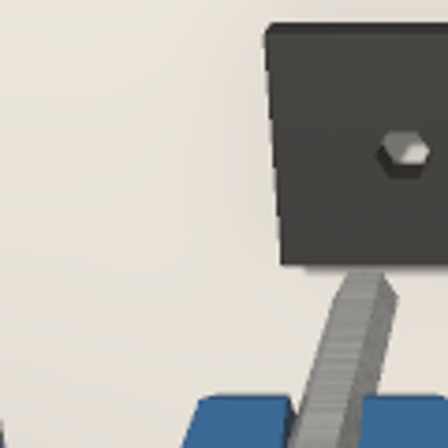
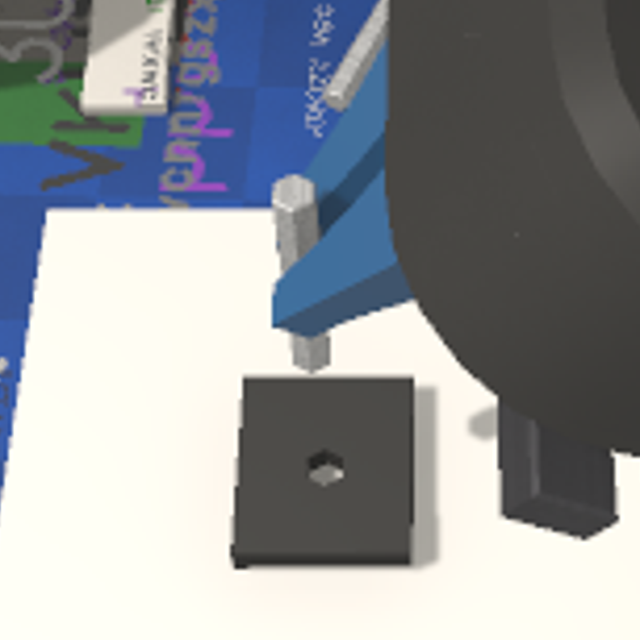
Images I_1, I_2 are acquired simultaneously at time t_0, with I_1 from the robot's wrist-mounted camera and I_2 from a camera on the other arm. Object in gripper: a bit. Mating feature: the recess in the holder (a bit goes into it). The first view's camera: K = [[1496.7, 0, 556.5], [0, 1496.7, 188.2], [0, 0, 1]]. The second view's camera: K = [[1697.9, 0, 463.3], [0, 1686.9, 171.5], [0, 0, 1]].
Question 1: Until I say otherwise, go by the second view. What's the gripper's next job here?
It's lined up and straight, so push it straight in.
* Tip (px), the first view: (366, 295)
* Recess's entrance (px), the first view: (403, 155)
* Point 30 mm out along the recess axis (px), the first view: (373, 268)
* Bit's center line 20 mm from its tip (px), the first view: (336, 406)
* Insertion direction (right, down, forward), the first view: [0.00, -0.38, 0.92]
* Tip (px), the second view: (312, 357)
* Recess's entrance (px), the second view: (324, 467)
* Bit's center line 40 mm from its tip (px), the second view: (294, 202)
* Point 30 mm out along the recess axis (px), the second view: (315, 378)
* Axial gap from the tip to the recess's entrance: 36 mm
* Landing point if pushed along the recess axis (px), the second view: (323, 467)
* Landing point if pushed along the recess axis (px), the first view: (403, 154)
